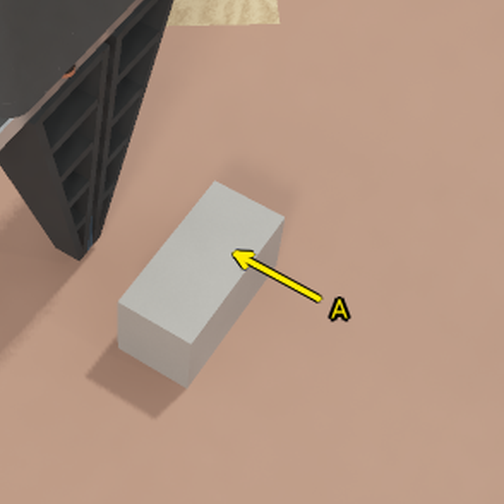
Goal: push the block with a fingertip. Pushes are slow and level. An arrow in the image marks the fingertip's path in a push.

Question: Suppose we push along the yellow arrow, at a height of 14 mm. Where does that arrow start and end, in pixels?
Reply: From (318, 298) to (236, 254)

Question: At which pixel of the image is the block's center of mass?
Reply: (201, 282)

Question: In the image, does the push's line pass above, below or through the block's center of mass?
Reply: Above it

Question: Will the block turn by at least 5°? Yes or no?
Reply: Yes
